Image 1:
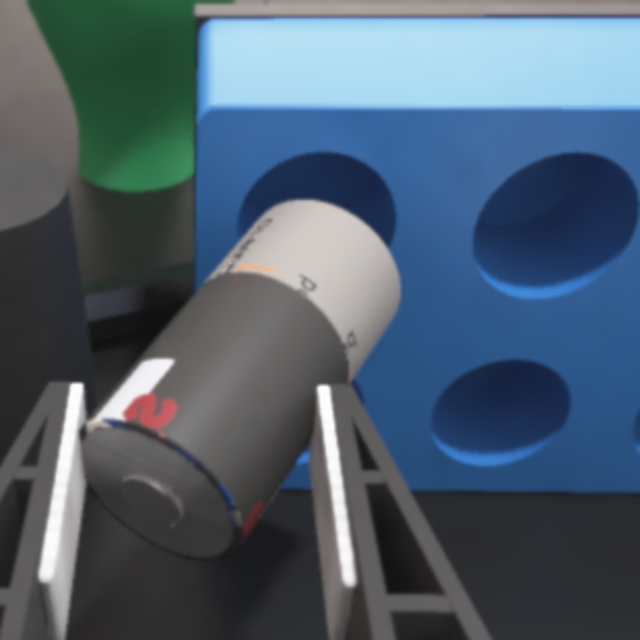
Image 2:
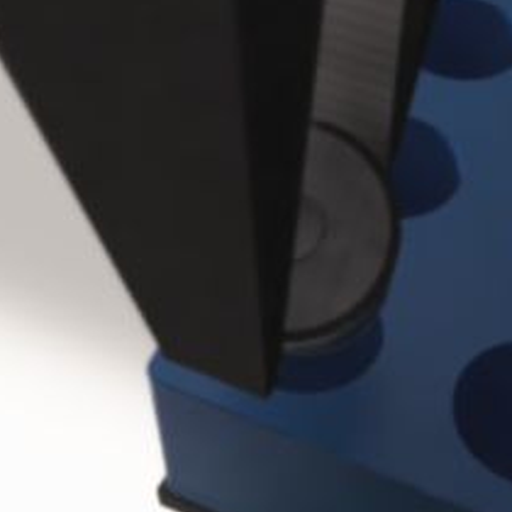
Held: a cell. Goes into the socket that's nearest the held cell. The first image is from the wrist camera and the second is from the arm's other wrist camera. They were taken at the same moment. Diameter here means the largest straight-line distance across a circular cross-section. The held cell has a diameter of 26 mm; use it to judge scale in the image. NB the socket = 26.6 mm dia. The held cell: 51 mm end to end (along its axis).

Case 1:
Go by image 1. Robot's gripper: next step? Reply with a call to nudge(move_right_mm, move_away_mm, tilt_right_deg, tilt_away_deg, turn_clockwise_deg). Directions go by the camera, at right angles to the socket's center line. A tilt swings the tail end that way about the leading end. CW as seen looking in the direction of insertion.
nudge(0.0, 0.0, 31, -2, 0)
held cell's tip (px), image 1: [323, 272]
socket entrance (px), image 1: [315, 228]
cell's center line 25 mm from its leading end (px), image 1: [246, 374]
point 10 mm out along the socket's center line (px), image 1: [320, 259]
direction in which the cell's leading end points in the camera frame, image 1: [0.52, -0.70, 0.50]
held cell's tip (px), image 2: [306, 272]
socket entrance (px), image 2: [305, 324]
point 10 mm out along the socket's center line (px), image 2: [306, 288]
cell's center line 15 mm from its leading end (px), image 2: [301, 261]
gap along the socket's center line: 14 mm
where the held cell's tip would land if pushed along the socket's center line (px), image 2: [305, 324]
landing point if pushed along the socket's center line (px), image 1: [315, 228]
